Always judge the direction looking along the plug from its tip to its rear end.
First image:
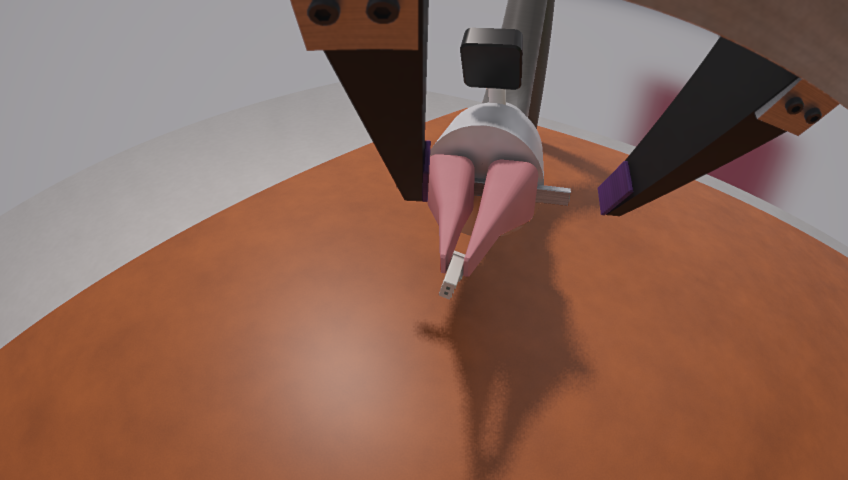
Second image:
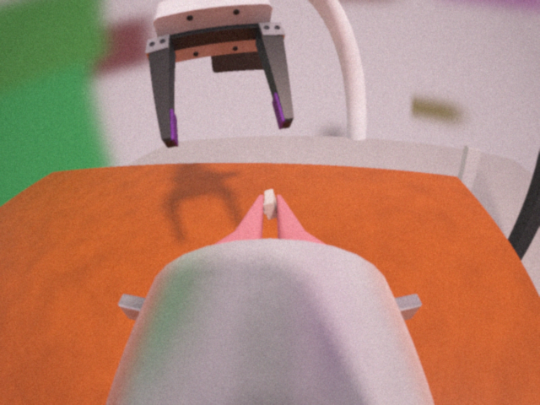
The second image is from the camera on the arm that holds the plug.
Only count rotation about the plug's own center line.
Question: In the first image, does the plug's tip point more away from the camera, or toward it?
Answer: Toward
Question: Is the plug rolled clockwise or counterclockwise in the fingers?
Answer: Clockwise
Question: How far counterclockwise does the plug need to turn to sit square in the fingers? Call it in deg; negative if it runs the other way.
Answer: 17
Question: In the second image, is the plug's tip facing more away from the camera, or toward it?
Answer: Away
